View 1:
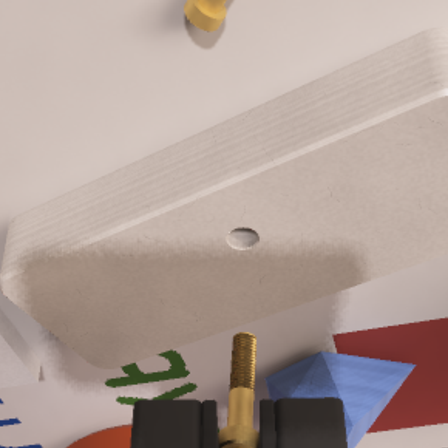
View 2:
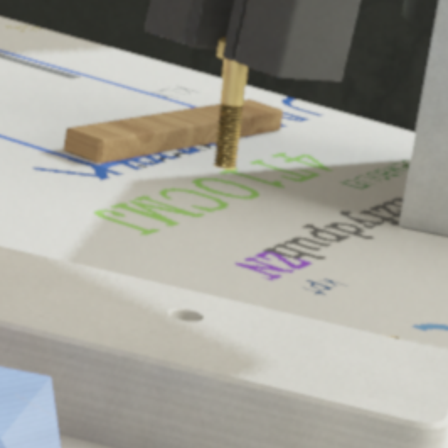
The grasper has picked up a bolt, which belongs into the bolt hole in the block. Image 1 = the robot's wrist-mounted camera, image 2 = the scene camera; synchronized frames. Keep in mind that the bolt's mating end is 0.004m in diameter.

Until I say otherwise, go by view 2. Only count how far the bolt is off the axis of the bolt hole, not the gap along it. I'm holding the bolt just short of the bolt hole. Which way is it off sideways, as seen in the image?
Right.
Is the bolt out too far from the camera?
Yes
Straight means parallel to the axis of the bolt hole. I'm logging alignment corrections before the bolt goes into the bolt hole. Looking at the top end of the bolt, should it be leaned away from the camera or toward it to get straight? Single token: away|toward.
toward
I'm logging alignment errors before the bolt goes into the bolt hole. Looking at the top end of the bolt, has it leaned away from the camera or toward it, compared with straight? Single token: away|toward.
away
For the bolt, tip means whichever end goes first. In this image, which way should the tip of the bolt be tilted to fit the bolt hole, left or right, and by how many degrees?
Left, 3 degrees
